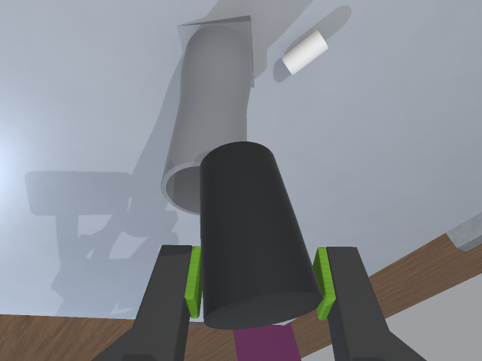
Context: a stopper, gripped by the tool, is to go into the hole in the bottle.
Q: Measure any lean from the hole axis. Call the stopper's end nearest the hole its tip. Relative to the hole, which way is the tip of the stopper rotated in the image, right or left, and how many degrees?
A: Left, 9 degrees

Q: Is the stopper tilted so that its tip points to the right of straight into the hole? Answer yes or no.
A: no

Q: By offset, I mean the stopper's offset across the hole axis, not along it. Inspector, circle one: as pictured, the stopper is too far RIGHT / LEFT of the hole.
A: Right

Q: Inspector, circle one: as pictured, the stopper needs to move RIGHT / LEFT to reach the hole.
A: Left

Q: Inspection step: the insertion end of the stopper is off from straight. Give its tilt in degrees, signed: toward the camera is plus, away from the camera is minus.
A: 3°

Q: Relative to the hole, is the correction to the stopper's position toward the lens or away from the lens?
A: Away from the lens

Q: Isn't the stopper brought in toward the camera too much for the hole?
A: Yes

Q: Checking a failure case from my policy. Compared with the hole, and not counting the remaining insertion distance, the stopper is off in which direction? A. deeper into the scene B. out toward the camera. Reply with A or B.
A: B
